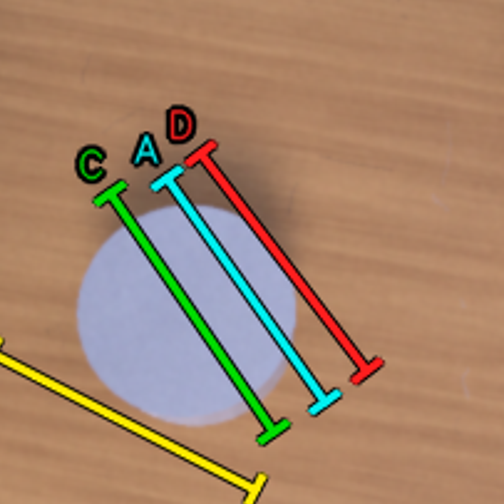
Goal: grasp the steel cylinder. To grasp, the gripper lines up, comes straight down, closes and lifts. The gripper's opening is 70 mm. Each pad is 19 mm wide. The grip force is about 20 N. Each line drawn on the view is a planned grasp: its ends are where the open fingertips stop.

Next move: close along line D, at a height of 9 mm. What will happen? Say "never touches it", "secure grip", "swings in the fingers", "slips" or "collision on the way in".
slips
